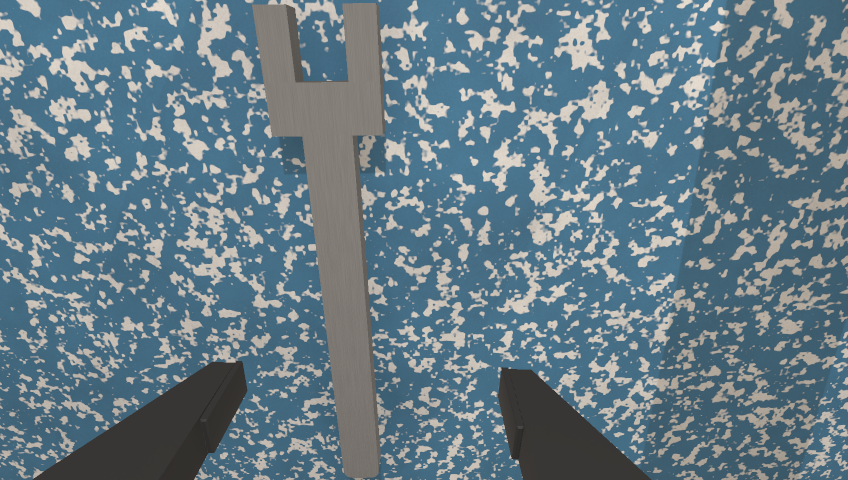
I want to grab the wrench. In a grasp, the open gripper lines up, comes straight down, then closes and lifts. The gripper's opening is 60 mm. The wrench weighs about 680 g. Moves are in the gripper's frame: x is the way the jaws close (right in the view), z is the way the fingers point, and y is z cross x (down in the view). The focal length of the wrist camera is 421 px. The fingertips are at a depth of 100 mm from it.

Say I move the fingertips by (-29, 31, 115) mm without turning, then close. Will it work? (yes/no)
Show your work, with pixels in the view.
Open fingertips: (284, 269) and (401, 272)
Their height above the table: 7 mm
Way in: clear.
The fingers overlap it by 6 mm from their tips.
Width at the pads: 22 mm
Once gripped, the pads press on it head-on.
Weight: about 680 g
Center of mass: (343, 270), 0 mm horizontally from the middle of where it's gripped
The pads can hold that.
Answer: yes
